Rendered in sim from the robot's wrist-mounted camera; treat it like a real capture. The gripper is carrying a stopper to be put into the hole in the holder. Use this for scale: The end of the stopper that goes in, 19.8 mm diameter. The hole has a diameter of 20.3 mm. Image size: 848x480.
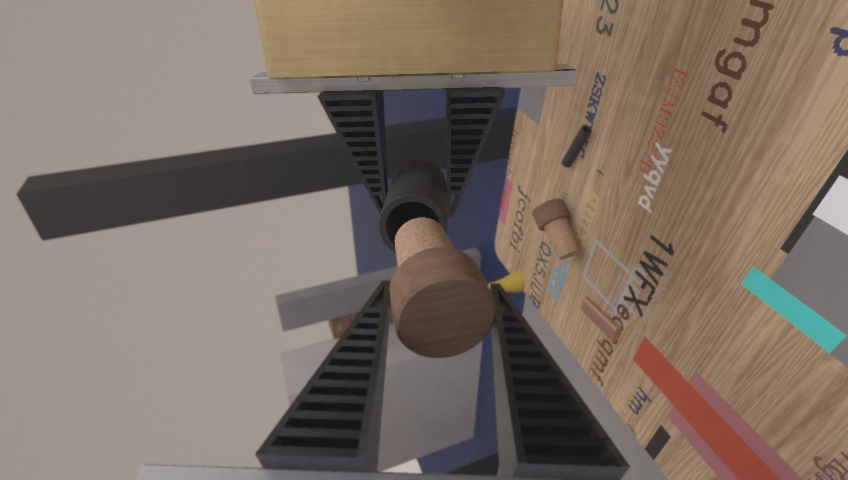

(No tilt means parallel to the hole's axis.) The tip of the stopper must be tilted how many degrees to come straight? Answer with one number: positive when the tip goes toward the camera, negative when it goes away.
-3°

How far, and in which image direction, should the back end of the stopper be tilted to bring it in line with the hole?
12° to the left

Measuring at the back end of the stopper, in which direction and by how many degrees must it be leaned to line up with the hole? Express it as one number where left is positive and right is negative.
+12°

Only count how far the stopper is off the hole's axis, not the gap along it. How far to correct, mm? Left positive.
3 mm

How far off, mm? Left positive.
-3 mm

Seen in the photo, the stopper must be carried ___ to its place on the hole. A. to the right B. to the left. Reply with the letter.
B

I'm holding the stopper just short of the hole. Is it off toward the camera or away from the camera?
It's off toward the camera.
